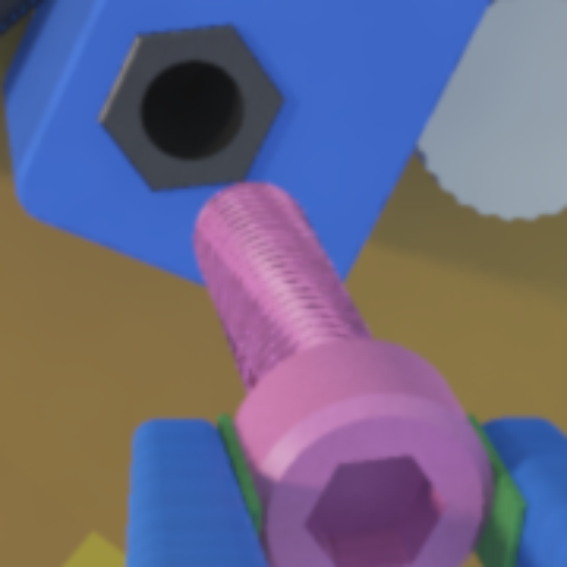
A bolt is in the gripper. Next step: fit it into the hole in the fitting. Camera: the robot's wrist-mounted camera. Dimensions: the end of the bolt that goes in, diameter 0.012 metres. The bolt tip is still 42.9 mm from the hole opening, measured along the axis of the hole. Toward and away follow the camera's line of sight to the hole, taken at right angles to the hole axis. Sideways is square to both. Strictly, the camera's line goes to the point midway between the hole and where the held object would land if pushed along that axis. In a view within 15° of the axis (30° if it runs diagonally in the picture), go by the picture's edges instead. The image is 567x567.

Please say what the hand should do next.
It's lined up and straight, so push it straight in.
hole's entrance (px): (192, 110)
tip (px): (250, 234)
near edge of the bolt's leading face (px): (227, 186)
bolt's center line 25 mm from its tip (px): (296, 335)
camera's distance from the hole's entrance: 21.9 cm
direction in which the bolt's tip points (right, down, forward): [-0.05, -0.45, 0.89]
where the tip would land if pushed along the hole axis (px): (192, 112)
